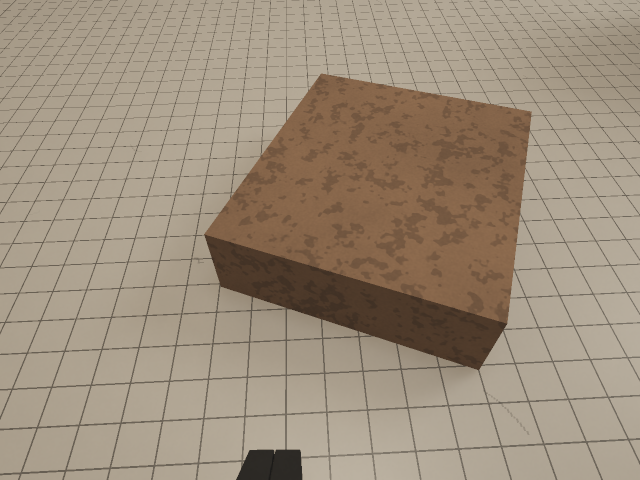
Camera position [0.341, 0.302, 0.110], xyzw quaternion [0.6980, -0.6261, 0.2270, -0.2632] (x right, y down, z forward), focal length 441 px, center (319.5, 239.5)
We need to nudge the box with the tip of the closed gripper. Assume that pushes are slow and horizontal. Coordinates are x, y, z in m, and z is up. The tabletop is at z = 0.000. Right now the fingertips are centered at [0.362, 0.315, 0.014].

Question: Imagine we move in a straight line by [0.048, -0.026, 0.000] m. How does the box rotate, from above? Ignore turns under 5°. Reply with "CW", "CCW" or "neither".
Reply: CCW

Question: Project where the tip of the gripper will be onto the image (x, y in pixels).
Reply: [404, 284]

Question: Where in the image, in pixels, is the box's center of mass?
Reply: [385, 194]

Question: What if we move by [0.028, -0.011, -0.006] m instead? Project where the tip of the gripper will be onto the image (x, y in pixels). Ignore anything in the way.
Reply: [342, 358]
